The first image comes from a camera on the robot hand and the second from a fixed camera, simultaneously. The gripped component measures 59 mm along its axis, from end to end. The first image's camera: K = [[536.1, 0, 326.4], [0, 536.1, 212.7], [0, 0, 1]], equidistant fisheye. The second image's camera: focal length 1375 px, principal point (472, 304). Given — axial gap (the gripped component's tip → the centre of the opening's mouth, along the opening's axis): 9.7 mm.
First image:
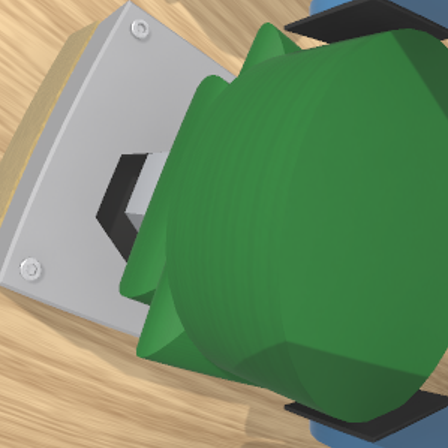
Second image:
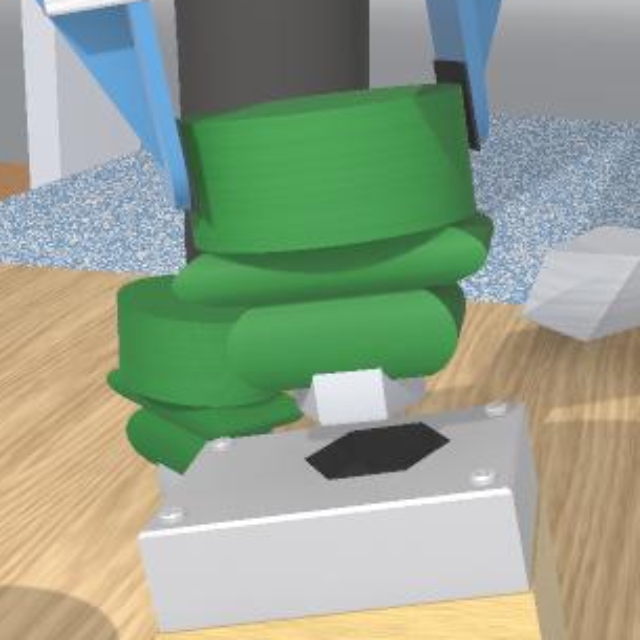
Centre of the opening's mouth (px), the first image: (155, 209)
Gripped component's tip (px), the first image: (176, 204)
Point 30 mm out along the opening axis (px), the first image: (230, 208)
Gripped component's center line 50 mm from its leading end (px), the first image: (356, 217)
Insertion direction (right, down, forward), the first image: [-0.71, 0.00, 0.71]
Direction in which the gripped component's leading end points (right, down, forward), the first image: [-0.72, -0.05, 0.69]
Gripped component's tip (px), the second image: (362, 405)
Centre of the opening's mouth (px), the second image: (377, 449)
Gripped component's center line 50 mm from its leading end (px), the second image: (325, 152)
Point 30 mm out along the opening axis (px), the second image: (348, 305)
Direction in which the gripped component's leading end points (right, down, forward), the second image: [0.12, 0.97, 0.23]
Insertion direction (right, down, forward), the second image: [0.16, 0.95, 0.25]
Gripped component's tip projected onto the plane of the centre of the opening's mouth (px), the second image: (371, 451)
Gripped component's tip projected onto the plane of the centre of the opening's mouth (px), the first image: (156, 204)
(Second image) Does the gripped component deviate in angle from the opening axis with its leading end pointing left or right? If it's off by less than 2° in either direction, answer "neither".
Left
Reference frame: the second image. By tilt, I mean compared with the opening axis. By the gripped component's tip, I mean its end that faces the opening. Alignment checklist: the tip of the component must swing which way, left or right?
right
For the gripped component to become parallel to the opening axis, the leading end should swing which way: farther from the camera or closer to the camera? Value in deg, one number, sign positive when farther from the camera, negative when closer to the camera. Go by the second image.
1
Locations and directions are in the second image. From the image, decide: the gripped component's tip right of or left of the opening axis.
Left
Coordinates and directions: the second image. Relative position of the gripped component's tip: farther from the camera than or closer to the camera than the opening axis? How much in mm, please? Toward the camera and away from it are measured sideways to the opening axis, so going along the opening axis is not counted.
Closer, 0.1 mm
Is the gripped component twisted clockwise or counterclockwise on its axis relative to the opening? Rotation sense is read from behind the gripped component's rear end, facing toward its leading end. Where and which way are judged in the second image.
Counterclockwise
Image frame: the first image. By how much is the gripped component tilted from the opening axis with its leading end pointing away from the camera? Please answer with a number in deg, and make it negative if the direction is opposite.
-1
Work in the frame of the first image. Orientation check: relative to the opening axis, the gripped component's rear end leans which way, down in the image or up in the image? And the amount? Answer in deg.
Down, 3°
